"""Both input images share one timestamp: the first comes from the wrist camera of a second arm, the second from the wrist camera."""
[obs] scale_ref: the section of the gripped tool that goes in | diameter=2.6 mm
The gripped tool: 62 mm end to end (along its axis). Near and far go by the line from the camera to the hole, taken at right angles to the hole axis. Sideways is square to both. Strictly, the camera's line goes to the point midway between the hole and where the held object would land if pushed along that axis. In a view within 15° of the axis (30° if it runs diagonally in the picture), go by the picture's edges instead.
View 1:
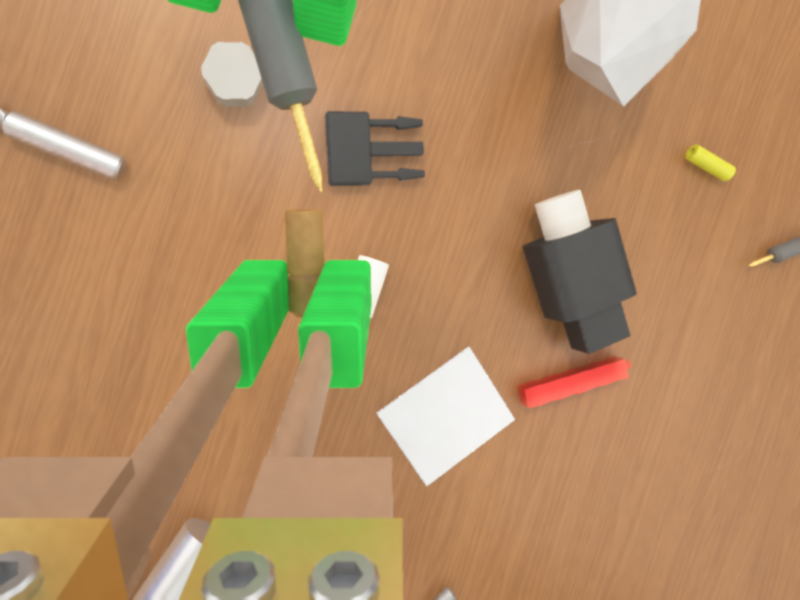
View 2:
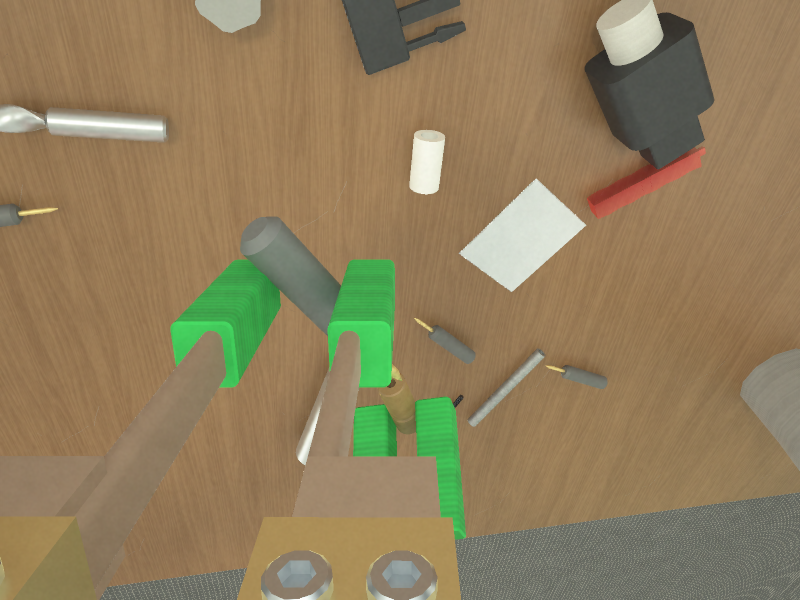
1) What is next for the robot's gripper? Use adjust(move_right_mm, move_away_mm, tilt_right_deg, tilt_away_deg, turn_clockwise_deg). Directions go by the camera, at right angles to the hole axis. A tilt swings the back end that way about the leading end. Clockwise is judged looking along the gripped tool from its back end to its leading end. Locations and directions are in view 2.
adjust(-3.1, 3.8, 14, -7, 0)

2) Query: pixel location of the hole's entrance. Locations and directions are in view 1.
(303, 210)

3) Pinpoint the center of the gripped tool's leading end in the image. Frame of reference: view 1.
(321, 191)

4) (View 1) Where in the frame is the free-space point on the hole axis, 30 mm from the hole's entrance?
(298, 67)

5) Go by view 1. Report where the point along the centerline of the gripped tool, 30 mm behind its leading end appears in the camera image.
(279, 49)

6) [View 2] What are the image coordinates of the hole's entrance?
(390, 383)

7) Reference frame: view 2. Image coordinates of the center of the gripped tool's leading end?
(401, 380)

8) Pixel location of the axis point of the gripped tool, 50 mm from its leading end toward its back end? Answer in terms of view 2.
(290, 265)

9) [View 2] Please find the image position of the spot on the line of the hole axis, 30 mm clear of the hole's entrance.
(359, 318)

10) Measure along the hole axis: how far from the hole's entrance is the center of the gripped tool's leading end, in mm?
4 mm

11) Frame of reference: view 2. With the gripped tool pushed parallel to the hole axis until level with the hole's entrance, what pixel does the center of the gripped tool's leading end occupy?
(405, 388)

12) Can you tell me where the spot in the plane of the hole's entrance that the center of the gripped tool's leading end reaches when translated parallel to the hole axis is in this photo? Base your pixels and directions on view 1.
(321, 210)
